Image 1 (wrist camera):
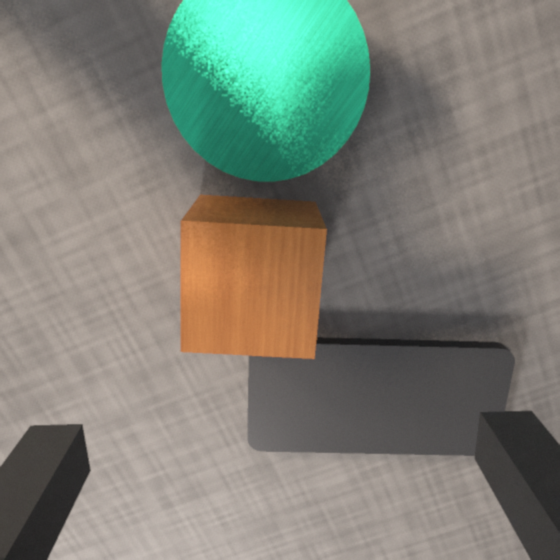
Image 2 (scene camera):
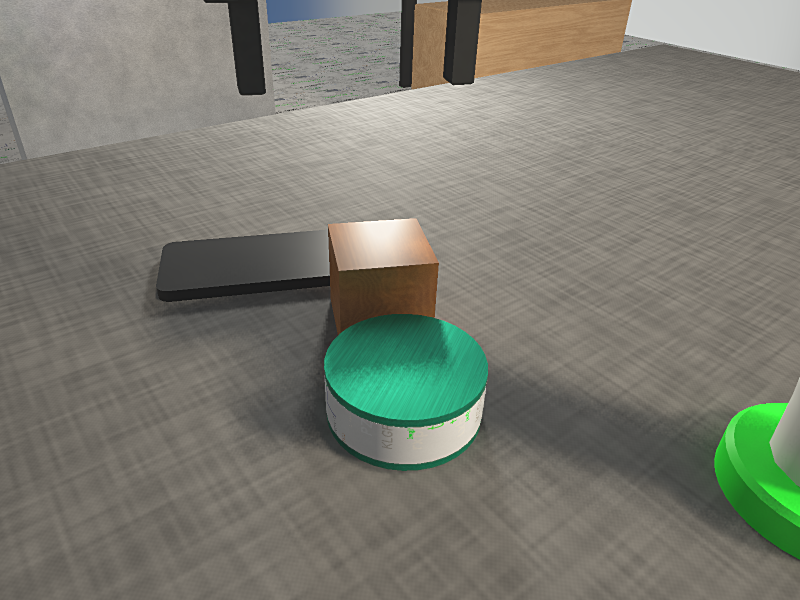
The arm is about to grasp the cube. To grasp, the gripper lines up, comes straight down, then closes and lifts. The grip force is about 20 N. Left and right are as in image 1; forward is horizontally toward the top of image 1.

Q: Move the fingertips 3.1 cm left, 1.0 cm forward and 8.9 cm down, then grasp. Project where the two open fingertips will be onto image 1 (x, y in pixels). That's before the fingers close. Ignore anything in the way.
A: (81, 287) and (322, 280)

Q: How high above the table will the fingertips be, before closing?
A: 6.1 cm

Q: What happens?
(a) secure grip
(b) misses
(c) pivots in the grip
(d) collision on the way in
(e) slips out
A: b

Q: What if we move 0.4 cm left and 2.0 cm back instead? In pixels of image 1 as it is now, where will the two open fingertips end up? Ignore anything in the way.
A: (82, 506) and (451, 495)

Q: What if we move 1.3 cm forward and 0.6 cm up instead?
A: (73, 414) and (491, 402)

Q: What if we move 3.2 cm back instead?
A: (102, 542) and (460, 531)
